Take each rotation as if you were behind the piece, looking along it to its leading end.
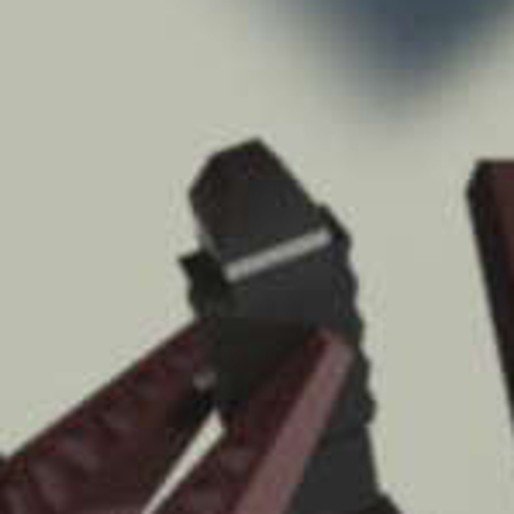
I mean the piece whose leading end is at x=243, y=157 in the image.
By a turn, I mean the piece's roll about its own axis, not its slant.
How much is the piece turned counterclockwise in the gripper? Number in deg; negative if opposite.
5
